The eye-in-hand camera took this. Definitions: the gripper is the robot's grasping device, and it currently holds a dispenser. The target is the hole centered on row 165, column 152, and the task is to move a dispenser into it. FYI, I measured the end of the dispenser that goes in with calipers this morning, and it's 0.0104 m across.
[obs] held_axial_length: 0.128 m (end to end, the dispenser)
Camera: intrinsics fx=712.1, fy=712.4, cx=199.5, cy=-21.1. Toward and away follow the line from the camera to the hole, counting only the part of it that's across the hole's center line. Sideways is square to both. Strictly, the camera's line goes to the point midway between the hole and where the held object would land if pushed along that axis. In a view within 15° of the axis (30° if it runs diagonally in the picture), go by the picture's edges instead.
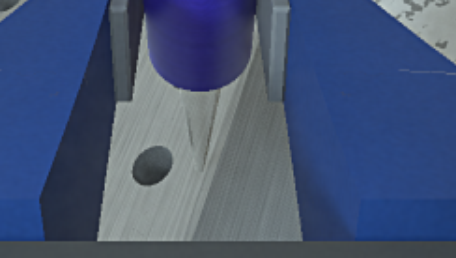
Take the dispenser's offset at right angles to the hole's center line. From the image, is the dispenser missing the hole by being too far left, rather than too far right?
No

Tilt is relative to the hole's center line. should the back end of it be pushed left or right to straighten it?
left

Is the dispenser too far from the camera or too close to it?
Too close to the camera, by 12 mm.

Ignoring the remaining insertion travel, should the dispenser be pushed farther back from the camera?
Yes.

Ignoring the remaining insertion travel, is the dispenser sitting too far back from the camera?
No.

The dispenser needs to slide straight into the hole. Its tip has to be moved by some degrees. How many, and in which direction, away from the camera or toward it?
20 degrees, toward the camera.
